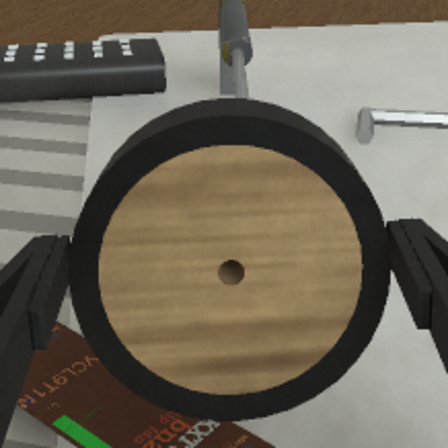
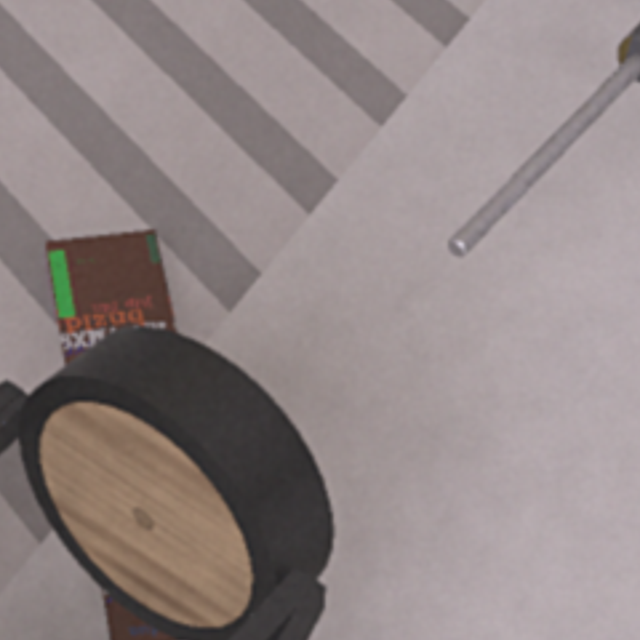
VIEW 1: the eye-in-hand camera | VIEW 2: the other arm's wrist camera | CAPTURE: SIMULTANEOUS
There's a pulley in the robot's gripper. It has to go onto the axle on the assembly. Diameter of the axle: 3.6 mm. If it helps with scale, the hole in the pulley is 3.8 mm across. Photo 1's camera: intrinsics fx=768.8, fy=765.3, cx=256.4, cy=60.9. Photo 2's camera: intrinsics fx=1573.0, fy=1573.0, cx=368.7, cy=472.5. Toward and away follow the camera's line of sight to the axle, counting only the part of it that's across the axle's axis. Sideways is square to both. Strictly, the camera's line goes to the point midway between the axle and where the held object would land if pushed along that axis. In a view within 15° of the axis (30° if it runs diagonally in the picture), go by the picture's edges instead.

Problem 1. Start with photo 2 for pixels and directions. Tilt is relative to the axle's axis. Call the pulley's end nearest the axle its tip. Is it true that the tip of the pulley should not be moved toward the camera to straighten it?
No
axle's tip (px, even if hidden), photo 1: (244, 118)
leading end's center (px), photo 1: (230, 237)
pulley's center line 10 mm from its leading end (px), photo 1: (231, 262)
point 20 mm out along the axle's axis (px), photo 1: (247, 150)
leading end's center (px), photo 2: (206, 462)
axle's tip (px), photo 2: (455, 249)
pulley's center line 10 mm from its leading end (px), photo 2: (160, 503)
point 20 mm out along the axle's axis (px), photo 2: (382, 324)
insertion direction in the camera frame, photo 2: [0.58, -0.64, 0.51]
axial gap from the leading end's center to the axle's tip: 56.9 mm
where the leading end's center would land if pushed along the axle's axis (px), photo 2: (433, 235)
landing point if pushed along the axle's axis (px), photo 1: (225, 117)
